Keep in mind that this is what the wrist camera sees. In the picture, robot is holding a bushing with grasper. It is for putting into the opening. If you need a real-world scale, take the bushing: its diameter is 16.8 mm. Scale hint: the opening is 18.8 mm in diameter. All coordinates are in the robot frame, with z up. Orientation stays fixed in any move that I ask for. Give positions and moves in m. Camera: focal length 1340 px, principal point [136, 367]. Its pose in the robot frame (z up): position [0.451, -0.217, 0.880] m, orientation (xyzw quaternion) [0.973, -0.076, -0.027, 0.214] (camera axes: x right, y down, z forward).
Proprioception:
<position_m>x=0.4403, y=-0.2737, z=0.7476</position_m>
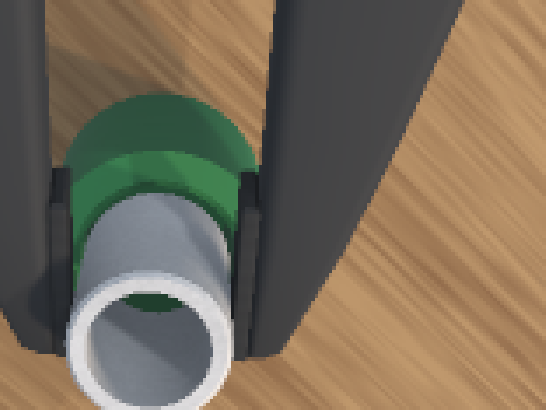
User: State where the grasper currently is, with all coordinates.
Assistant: x=0.4403, y=-0.2737, z=0.7476
